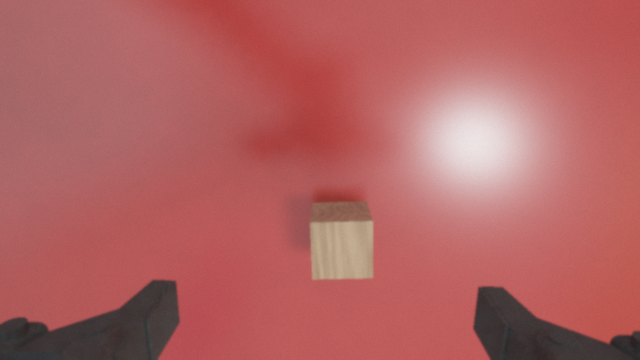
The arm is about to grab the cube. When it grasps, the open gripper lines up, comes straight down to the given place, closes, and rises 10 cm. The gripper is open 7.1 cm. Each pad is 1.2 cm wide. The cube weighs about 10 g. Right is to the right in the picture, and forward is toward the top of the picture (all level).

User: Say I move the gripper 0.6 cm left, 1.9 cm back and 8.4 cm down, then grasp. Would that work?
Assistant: Yes.
